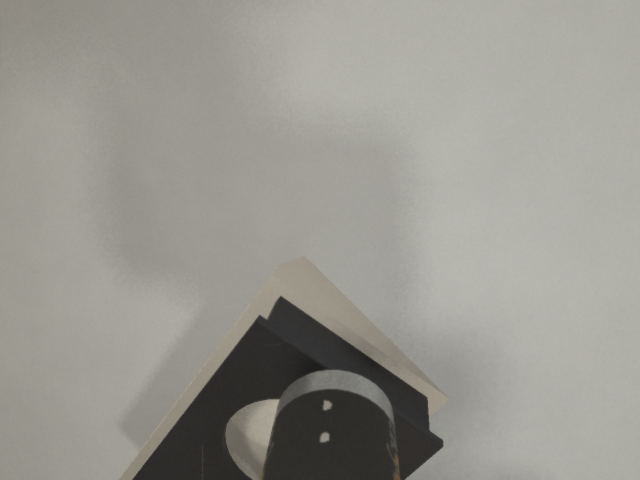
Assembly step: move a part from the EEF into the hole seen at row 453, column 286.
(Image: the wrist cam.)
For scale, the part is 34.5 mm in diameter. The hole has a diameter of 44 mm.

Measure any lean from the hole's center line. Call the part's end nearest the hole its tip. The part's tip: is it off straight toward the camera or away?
Away, by 2°.

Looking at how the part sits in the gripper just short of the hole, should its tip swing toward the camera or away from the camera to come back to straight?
Its tip should swing 2° toward the camera.

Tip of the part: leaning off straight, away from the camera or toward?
Away

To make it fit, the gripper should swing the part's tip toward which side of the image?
Right

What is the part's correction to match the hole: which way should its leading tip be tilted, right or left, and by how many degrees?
Right, 5 degrees

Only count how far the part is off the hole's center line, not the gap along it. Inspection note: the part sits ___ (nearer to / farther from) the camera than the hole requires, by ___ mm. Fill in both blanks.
Nearer to, 25.6 mm

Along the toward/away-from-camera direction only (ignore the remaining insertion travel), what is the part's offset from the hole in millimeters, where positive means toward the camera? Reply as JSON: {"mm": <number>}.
{"mm": 25.6}

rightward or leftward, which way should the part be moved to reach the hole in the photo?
leftward
